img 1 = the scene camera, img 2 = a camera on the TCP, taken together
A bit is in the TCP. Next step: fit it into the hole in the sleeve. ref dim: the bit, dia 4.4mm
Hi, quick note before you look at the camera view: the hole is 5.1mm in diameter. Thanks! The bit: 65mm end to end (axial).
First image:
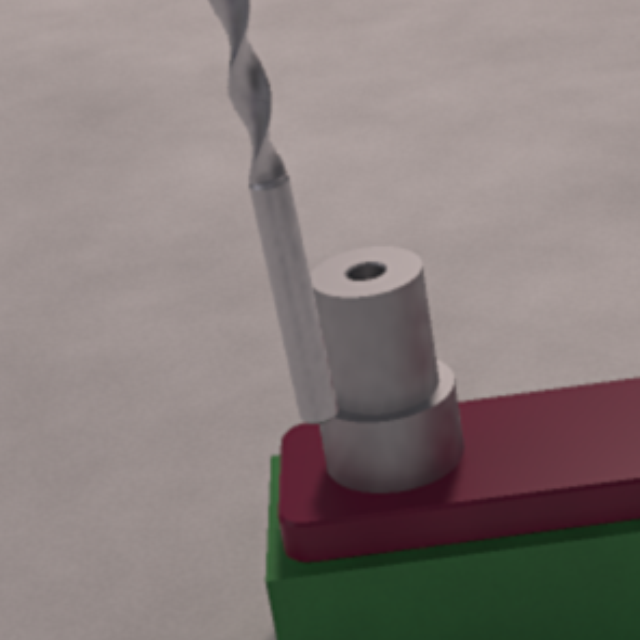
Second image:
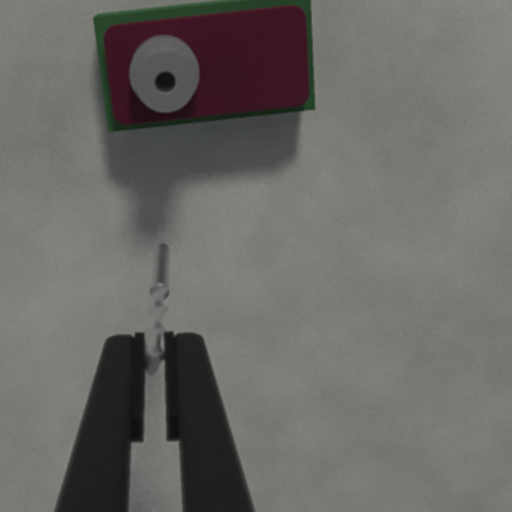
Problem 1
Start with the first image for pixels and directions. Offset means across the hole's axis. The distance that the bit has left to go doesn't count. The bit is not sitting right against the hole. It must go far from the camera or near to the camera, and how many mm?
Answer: Far from the camera, by 42 mm.
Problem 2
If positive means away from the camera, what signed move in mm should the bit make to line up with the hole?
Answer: +42 mm
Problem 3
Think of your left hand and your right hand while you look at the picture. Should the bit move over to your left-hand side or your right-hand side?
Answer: It should move over to the right-hand side.
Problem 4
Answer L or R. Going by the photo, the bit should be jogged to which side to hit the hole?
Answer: R
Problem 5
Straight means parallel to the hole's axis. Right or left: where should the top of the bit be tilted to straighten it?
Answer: right
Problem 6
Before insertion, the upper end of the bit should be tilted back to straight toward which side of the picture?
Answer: Right
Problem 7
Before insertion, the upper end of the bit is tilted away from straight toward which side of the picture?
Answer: Left
